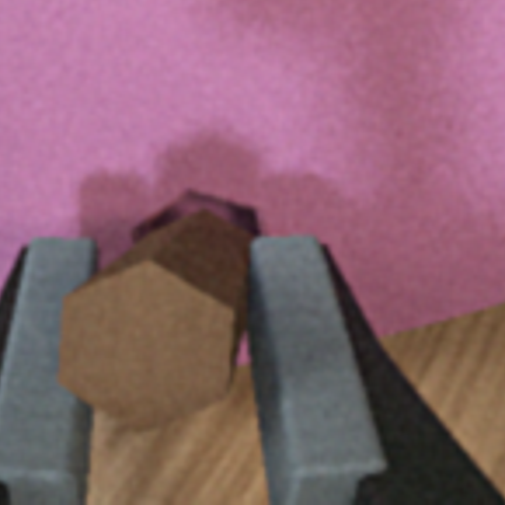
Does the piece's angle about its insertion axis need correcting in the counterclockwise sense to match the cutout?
Yes.
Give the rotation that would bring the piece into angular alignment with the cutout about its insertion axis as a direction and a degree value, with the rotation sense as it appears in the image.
anticlockwise 12 deg
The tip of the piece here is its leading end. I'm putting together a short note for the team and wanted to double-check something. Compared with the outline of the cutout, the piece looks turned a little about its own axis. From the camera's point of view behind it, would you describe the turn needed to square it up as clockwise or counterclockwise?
Counterclockwise
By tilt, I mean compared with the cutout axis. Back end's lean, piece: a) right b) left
b
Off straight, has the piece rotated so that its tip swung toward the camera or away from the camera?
Away from the camera
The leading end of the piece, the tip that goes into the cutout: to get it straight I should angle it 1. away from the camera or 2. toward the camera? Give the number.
2
